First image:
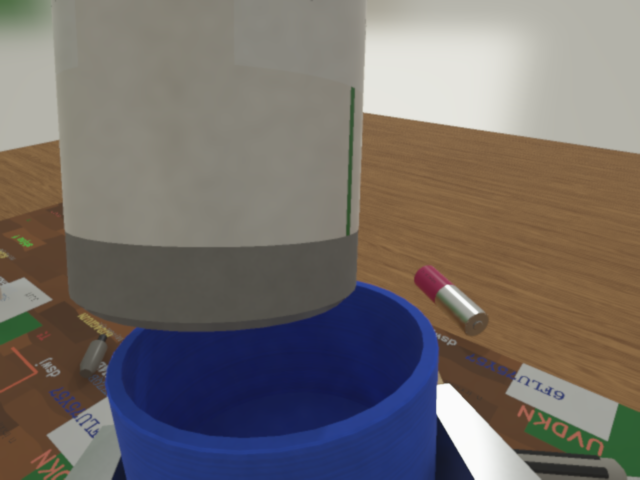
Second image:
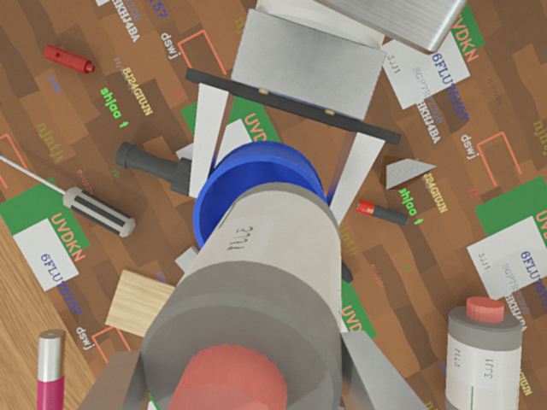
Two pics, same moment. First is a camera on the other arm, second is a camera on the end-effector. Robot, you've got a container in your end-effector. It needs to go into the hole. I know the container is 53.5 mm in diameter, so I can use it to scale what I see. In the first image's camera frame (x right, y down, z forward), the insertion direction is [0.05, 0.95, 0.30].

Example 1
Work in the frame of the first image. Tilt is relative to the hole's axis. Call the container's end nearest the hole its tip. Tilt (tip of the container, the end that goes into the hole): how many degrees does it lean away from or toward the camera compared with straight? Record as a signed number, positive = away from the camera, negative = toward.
-8°
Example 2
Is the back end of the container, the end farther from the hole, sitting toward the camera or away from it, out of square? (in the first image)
Away from it
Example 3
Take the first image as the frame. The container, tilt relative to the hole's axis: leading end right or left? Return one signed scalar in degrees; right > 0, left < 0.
-6
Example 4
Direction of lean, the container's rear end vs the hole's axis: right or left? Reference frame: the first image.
right
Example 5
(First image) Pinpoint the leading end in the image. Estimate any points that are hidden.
(221,288)
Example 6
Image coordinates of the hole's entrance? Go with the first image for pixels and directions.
(275,334)
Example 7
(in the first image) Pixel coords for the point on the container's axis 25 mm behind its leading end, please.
(220,161)
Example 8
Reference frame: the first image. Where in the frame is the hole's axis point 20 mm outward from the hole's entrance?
(267,244)
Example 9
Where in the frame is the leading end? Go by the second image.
(281,236)
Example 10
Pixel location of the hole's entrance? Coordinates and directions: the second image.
(261,223)
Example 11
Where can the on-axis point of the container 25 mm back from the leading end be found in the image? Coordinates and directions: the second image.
(272,264)
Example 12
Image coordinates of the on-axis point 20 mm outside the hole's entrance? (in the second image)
(259,237)
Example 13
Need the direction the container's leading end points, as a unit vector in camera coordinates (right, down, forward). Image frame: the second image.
[0.15, -0.37, 0.92]
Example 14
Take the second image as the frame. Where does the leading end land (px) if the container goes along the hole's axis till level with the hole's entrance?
(281,228)
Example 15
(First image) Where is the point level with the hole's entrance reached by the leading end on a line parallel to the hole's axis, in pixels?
(228,341)
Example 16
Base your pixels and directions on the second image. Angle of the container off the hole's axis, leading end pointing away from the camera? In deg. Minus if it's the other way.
-7
